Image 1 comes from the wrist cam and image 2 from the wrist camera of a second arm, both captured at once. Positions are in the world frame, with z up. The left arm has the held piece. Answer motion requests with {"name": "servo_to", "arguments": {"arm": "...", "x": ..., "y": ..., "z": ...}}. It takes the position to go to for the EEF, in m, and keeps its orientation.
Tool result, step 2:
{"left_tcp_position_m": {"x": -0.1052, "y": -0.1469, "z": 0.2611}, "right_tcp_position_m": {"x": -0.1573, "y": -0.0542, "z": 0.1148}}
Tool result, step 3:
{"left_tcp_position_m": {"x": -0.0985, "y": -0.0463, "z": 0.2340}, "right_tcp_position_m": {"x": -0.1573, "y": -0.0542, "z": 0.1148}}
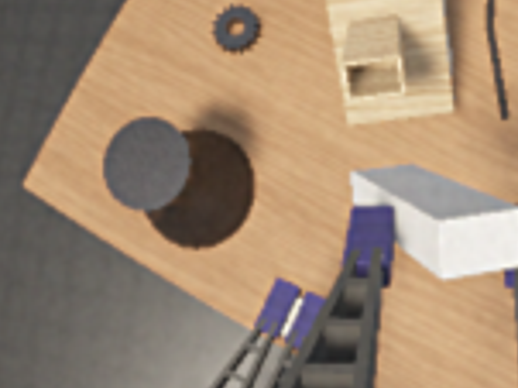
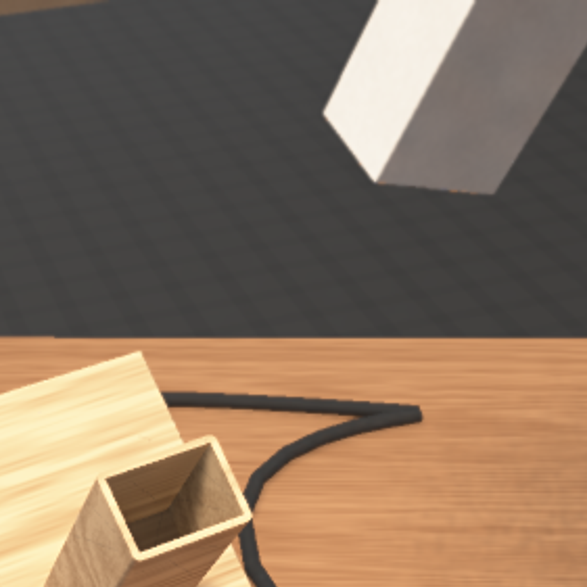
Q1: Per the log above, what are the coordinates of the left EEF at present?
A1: {"x": -0.0985, "y": -0.0463, "z": 0.2340}
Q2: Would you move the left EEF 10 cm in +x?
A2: {"name": "servo_to", "arguments": {"arm": "left", "x": 0.0015, "y": -0.0463, "z": 0.2340}}
